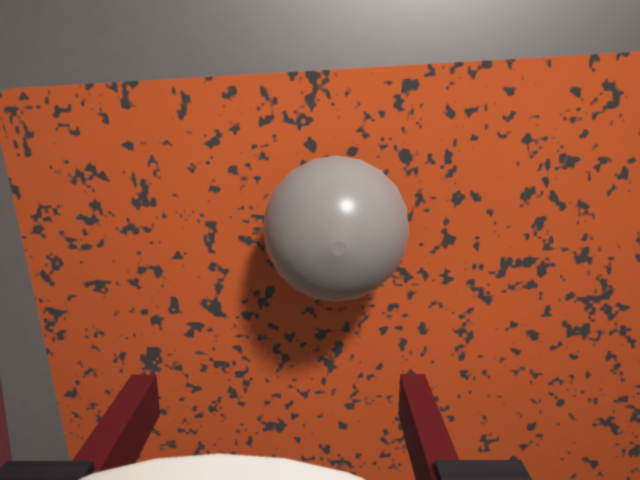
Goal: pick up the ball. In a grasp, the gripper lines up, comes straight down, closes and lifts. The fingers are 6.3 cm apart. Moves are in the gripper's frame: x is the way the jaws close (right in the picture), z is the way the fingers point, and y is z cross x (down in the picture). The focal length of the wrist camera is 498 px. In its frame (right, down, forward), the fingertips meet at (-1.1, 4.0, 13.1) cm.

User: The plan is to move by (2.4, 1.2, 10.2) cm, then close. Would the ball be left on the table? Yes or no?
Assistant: Yes

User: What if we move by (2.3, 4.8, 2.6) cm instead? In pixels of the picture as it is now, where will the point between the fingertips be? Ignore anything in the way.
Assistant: (355, 476)

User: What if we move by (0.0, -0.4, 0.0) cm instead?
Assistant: (278, 380)

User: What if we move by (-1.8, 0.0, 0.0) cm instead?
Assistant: (212, 392)

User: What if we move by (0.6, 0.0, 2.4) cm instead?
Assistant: (302, 349)

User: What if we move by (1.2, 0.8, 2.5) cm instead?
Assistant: (324, 371)

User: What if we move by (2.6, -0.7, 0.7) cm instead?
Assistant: (376, 356)

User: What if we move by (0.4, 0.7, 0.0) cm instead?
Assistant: (294, 414)
